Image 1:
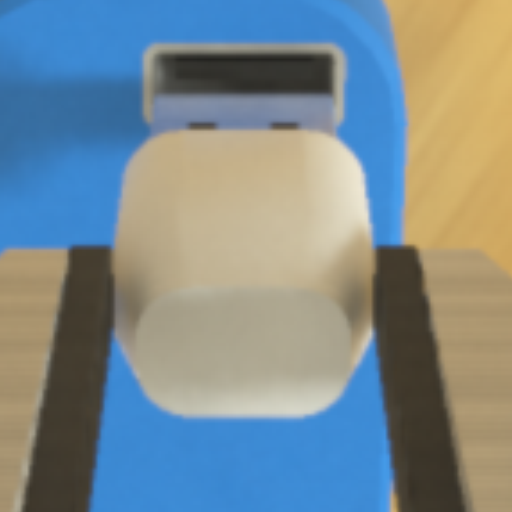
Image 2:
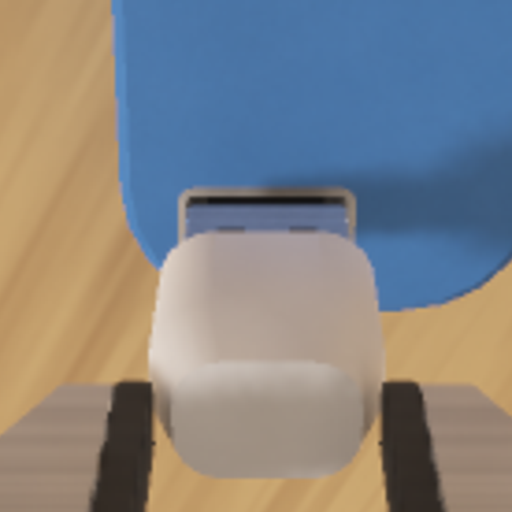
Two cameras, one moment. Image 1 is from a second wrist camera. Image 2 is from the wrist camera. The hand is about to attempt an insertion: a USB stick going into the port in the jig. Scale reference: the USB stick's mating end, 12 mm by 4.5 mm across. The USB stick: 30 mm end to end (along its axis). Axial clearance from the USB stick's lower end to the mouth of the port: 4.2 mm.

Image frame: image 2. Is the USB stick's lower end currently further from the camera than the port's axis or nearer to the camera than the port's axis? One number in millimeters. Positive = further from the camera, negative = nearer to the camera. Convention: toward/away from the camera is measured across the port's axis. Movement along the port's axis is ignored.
-1.1
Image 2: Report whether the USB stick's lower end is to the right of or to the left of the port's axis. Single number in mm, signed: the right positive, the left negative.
0.0
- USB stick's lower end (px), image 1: (243, 125)
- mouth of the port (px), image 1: (243, 86)
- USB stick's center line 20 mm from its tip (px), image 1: (243, 263)
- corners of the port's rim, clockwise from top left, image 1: (151, 51), (335, 52), (334, 121), (153, 121)
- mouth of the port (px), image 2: (266, 226)
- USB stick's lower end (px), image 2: (267, 233)
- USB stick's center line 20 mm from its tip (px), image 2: (267, 347)
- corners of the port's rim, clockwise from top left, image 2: (185, 195), (347, 195), (346, 256), (187, 256)
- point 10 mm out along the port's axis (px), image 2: (267, 276)
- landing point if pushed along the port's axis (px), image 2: (266, 213)
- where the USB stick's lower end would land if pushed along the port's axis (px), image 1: (243, 101)
